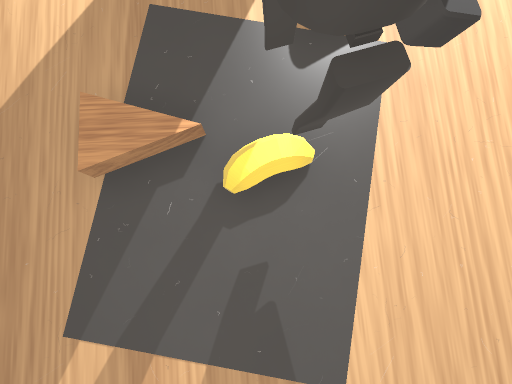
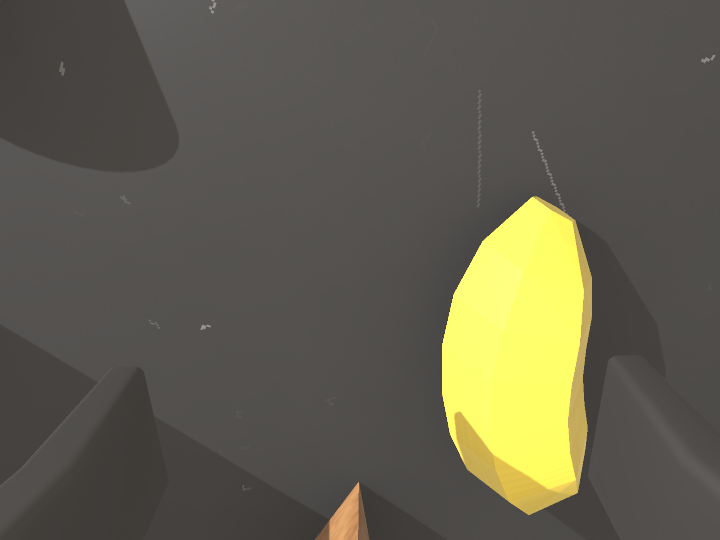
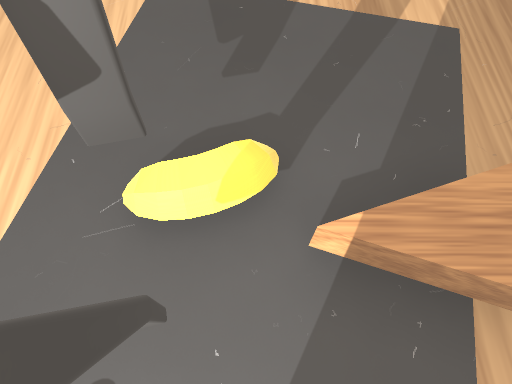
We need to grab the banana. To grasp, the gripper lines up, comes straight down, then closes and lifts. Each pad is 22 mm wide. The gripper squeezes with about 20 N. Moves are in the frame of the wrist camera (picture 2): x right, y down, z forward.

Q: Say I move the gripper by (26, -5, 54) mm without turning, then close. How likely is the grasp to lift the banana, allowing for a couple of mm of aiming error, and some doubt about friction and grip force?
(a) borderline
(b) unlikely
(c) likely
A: c

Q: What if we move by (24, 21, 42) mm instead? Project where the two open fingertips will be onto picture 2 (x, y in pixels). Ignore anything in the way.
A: (332, 468) and (621, 463)

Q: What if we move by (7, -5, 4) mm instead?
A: (211, 391) and (633, 382)
